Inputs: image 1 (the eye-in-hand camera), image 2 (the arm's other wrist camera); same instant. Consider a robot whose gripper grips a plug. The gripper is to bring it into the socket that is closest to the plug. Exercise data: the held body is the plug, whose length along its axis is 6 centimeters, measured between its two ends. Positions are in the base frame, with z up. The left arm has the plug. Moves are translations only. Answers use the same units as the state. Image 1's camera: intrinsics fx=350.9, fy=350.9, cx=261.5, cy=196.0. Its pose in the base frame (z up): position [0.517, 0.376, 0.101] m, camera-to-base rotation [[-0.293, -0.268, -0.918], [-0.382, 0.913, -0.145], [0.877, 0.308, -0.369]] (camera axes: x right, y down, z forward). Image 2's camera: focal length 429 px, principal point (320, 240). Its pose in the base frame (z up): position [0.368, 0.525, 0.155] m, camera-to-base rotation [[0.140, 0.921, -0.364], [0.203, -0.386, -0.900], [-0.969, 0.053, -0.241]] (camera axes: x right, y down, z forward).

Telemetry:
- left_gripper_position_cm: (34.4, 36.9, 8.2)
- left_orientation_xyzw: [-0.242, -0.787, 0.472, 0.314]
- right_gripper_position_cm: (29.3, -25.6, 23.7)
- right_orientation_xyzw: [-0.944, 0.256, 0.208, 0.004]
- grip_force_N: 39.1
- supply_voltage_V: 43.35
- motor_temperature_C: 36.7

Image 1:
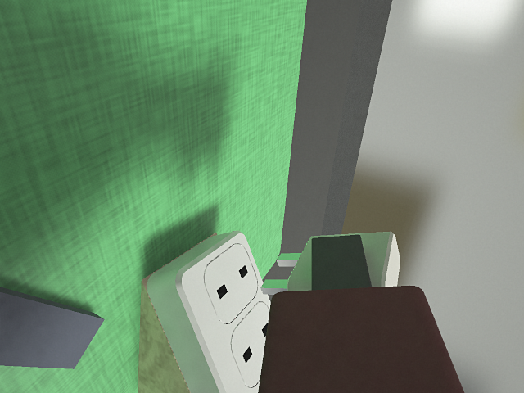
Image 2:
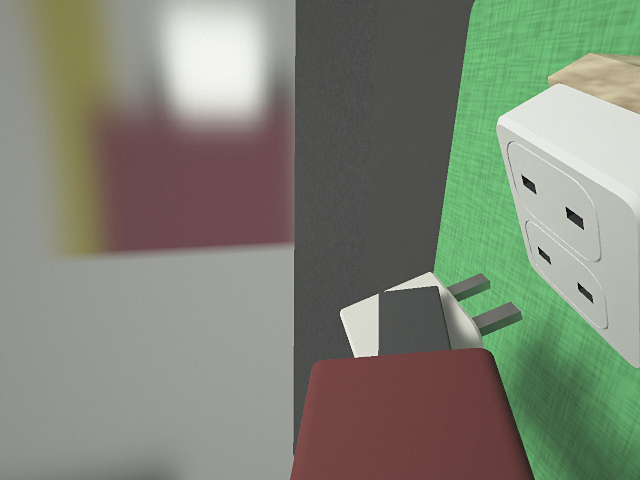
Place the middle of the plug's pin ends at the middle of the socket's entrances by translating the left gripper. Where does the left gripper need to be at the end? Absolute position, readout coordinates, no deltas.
(34.1, 38.1, 6.3)
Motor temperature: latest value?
36.7 C
